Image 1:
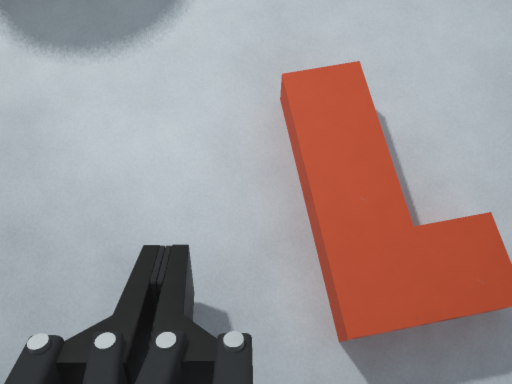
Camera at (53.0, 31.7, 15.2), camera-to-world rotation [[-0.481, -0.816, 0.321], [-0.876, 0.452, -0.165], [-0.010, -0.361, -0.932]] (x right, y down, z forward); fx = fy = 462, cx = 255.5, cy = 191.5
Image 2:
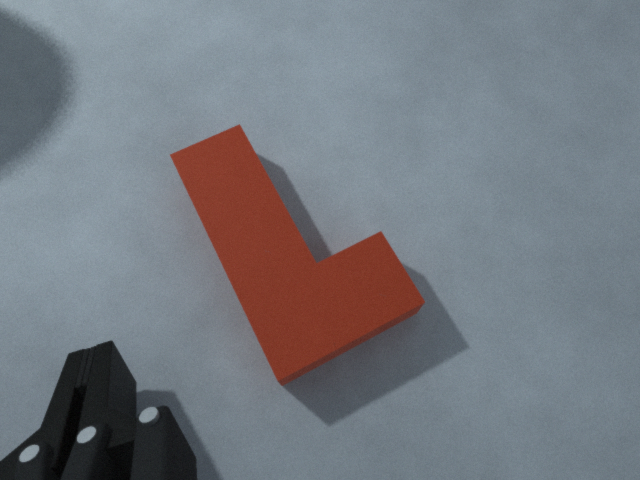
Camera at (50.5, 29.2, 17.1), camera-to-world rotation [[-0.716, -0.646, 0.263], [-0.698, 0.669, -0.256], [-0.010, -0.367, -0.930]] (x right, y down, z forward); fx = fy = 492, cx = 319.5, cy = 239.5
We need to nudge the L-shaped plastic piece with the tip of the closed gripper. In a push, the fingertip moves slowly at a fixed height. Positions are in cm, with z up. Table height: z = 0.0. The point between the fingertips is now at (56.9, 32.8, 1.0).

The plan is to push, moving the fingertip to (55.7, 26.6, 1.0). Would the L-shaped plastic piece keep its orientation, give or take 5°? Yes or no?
Yes

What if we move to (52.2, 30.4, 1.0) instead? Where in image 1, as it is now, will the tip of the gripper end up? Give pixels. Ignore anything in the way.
(316, 375)

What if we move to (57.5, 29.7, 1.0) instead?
(247, 210)

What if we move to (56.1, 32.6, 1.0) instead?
(186, 290)
